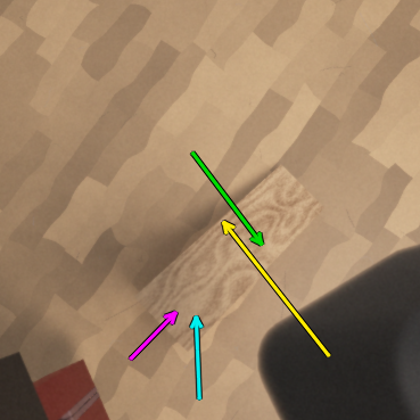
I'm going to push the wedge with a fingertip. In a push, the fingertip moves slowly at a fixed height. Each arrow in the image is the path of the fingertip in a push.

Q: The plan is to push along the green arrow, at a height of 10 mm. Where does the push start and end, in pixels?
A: From [192, 153] to [261, 243]

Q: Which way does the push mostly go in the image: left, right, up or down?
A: down

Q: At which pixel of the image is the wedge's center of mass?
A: [218, 268]

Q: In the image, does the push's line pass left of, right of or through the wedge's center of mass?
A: Right of it

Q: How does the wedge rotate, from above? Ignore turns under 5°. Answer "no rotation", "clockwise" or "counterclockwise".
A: clockwise
